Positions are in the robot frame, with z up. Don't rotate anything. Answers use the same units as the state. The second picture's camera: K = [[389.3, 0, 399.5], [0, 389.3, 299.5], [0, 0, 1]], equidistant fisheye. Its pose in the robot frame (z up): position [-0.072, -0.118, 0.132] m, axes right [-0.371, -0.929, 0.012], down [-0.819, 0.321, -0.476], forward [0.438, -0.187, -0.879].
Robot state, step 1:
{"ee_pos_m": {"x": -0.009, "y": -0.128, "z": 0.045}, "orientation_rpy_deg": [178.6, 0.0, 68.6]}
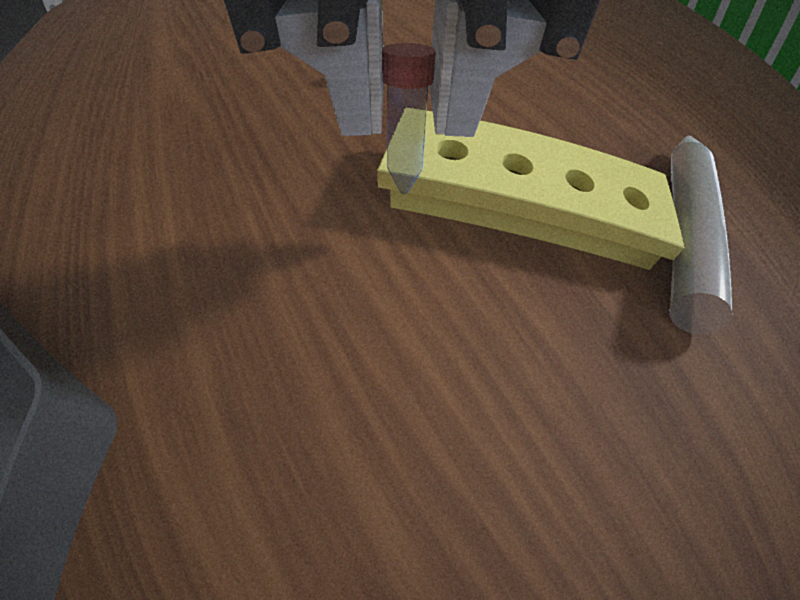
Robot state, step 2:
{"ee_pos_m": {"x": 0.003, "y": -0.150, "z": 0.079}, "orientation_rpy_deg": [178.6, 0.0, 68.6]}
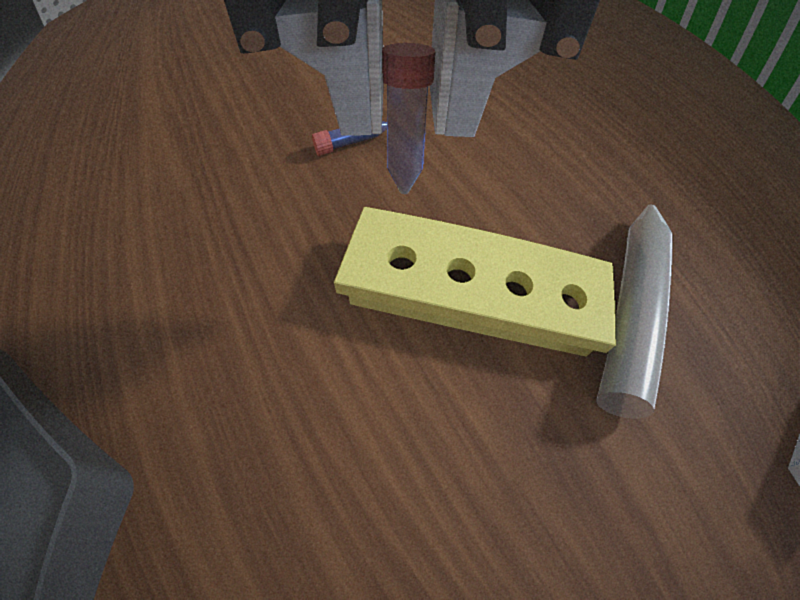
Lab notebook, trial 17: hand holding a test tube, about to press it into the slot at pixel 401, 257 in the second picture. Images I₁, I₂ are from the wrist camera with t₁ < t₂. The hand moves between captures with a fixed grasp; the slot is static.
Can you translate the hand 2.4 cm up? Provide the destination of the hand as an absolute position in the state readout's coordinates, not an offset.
{"x": 0.003, "y": -0.150, "z": 0.103}
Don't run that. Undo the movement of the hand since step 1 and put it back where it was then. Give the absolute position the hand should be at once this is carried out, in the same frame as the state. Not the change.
{"x": -0.009, "y": -0.128, "z": 0.045}
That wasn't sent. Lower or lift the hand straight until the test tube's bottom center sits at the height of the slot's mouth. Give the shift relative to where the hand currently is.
{"x": 0.000, "y": 0.000, "z": -0.034}
